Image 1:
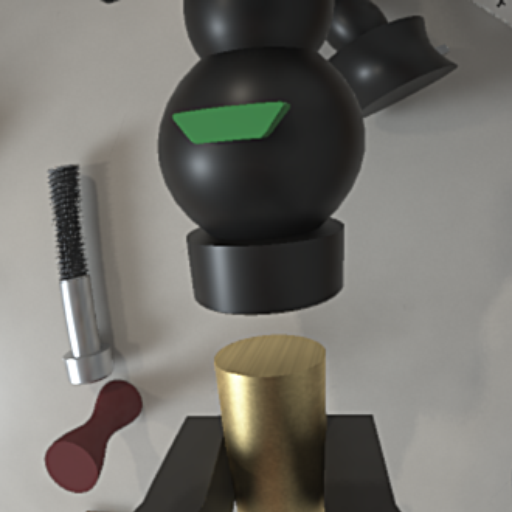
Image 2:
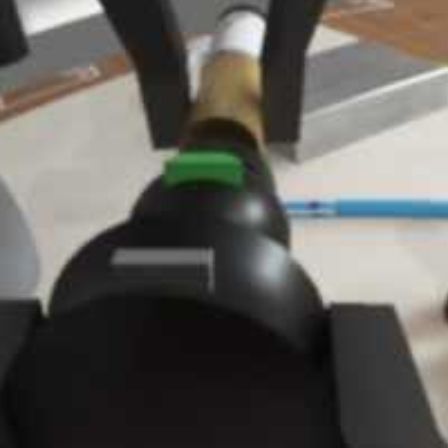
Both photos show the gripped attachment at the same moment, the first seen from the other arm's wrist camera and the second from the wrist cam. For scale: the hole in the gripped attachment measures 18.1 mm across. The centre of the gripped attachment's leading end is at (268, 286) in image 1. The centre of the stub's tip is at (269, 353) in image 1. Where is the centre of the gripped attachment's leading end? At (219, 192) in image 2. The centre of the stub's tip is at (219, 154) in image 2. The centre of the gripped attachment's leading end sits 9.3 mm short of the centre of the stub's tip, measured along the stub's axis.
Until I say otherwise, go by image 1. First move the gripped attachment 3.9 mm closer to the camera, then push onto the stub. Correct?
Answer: Not yet. Swing the gripped attachment's back end 6° farther from the camera, pivoting on its leading end. Then make that move, and slide it straight on.
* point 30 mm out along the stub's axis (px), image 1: (261, 147)
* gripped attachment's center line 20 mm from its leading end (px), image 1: (261, 154)
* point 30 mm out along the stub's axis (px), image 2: (206, 231)
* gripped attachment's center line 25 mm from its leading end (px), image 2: (205, 251)
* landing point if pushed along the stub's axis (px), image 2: (222, 171)
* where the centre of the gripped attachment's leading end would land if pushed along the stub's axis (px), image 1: (271, 344)

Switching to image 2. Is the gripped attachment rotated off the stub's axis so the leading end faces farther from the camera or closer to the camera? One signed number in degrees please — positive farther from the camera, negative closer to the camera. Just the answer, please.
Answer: +6

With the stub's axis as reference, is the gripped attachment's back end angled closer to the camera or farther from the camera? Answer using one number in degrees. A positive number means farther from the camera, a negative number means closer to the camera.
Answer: -6
